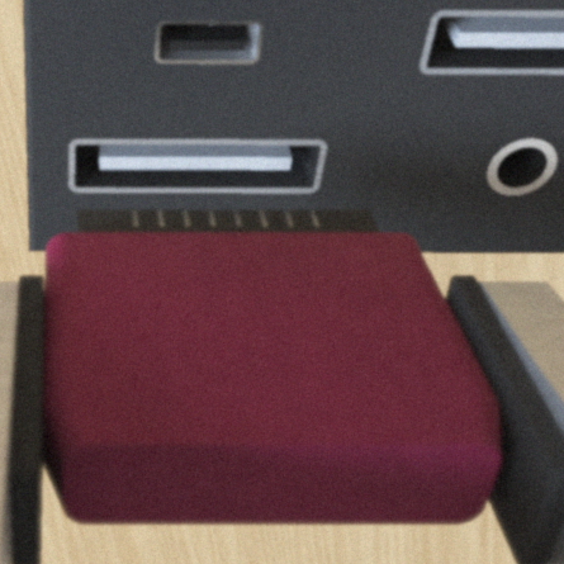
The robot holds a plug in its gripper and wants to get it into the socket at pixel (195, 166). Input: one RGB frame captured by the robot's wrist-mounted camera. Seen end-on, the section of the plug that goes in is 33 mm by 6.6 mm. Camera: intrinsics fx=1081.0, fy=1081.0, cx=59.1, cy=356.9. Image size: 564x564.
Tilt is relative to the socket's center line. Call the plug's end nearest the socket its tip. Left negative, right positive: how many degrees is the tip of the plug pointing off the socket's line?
-2°
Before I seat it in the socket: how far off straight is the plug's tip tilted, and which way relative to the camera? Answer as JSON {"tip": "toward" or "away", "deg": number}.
{"tip": "away", "deg": 6}
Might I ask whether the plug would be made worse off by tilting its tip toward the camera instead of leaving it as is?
No
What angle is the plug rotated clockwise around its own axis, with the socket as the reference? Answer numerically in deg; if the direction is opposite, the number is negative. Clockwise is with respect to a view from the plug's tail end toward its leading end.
0
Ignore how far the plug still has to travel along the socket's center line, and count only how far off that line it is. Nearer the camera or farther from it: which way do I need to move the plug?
Farther from it.
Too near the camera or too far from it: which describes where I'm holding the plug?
Too near the camera.
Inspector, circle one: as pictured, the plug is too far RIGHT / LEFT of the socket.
Right
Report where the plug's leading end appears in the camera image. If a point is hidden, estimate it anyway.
(219, 233)
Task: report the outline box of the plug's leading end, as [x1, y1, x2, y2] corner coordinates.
[74, 208, 369, 258]
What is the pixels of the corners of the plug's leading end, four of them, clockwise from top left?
(75, 208), (369, 208), (359, 258), (74, 258)
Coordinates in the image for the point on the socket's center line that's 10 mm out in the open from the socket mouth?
(202, 208)
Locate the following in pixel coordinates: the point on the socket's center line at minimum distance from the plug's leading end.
(215, 293)
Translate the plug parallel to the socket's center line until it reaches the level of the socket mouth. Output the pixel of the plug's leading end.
(198, 109)
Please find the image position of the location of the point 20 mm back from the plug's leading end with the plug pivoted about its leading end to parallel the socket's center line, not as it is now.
(239, 353)
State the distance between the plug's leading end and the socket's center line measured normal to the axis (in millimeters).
9
